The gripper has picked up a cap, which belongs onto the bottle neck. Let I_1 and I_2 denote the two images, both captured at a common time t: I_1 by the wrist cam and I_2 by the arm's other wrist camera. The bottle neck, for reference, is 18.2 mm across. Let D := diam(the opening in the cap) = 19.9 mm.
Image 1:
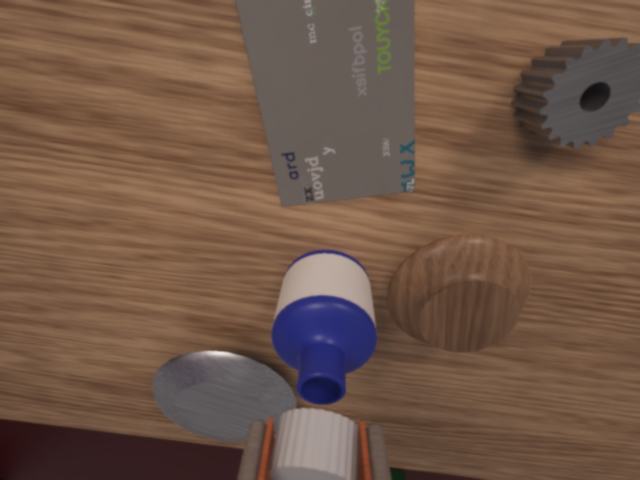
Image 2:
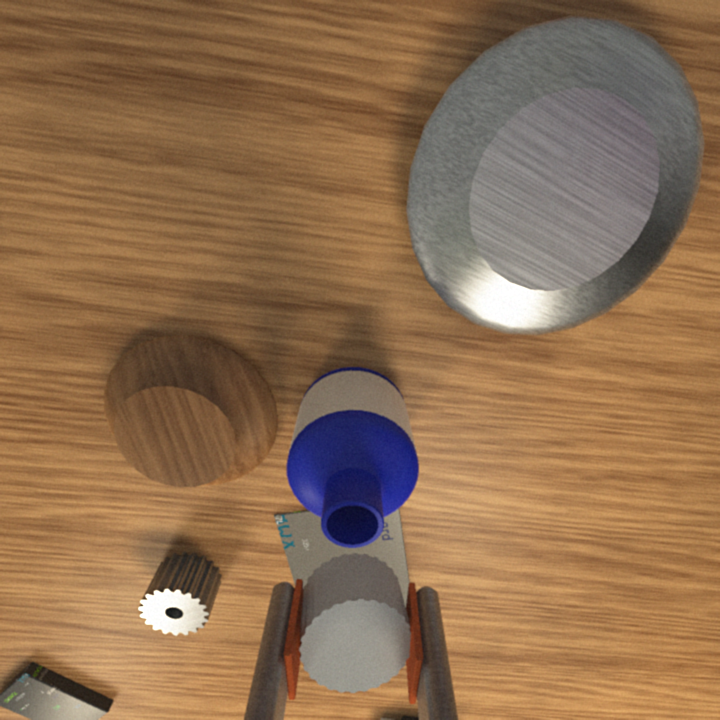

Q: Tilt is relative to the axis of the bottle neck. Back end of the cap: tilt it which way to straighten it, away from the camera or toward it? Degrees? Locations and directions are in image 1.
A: Toward the camera, 10°

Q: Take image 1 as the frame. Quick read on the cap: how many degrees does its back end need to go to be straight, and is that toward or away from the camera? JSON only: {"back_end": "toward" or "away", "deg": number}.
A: {"back_end": "toward", "deg": 10}

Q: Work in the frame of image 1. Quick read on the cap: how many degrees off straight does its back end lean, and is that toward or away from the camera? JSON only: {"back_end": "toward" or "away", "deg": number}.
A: {"back_end": "away", "deg": 10}

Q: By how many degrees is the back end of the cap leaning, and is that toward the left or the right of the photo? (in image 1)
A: 5°, toward the left.

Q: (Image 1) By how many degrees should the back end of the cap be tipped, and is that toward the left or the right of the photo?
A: 5°, toward the right.

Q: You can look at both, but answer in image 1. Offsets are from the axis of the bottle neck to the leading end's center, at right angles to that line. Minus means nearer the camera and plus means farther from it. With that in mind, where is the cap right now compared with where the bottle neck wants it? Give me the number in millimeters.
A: -6.6 mm
